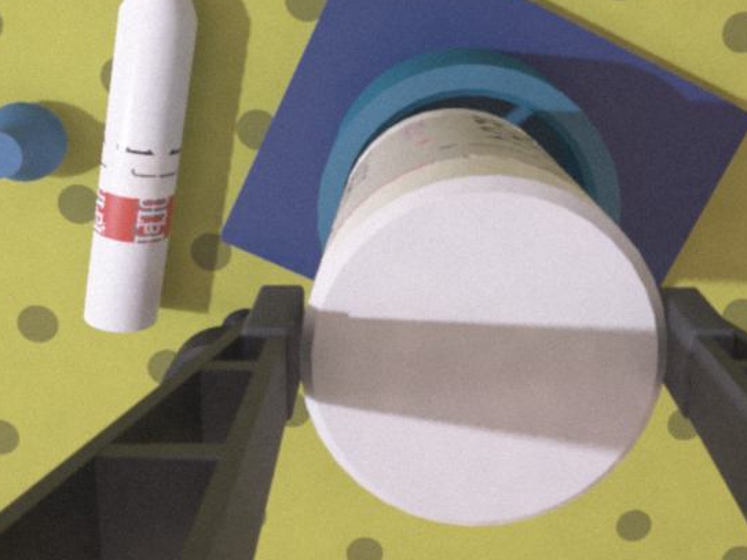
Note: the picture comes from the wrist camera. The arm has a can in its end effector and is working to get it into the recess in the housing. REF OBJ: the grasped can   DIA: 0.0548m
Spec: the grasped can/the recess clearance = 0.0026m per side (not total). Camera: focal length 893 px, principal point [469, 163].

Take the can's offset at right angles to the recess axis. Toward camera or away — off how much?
1.1 mm toward the camera.
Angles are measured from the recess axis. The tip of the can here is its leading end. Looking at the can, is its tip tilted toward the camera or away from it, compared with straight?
away
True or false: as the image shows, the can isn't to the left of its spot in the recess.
False
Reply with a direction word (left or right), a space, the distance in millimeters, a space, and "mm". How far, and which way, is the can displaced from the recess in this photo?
left 4.2 mm
